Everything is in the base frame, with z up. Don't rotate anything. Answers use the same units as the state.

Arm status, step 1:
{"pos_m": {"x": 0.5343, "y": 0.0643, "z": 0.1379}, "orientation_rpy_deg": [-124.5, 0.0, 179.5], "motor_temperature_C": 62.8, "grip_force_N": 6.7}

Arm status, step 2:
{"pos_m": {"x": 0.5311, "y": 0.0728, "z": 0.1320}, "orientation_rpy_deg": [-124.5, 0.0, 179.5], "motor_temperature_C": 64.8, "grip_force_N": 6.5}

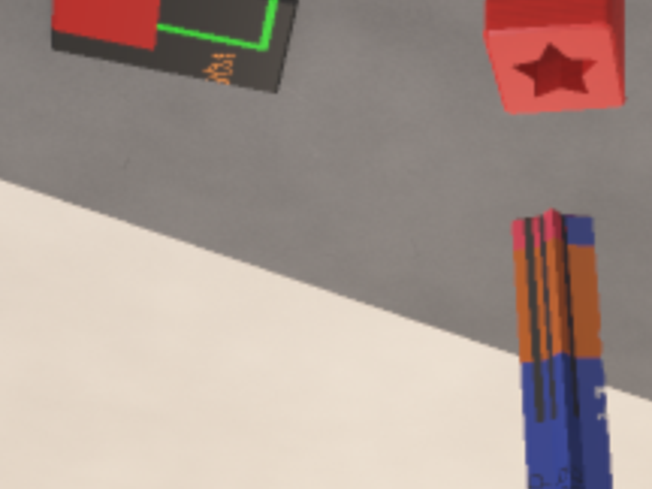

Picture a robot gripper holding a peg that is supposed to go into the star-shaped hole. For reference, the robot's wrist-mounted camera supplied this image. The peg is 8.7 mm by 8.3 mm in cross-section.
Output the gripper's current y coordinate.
0.0728 m
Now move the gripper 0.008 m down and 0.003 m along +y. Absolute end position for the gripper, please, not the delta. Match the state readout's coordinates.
{"x": 0.5311, "y": 0.0758, "z": 0.1240}
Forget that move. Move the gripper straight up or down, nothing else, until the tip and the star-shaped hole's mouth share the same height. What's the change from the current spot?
{"x": 0.0000, "y": 0.0000, "z": -0.0197}
